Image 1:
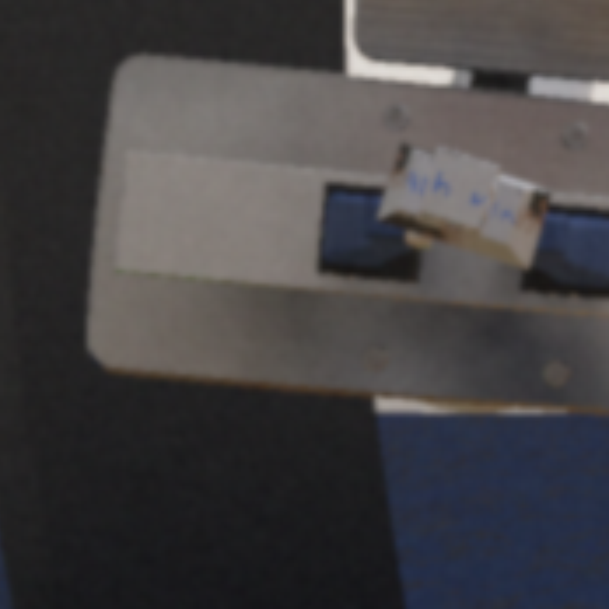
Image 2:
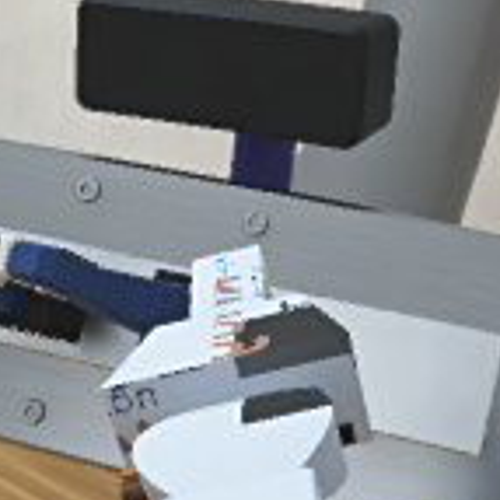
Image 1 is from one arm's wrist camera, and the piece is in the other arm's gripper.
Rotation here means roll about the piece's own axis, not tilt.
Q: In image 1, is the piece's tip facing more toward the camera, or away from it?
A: toward

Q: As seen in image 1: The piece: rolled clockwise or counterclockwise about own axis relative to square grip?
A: clockwise

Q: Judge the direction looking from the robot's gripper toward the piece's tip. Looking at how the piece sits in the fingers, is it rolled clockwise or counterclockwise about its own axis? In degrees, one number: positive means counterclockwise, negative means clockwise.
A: +12

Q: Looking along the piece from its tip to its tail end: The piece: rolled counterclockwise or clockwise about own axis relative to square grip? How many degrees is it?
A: clockwise, 12°

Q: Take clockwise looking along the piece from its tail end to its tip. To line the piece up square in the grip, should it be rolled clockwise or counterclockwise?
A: clockwise

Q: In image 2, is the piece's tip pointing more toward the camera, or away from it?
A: away
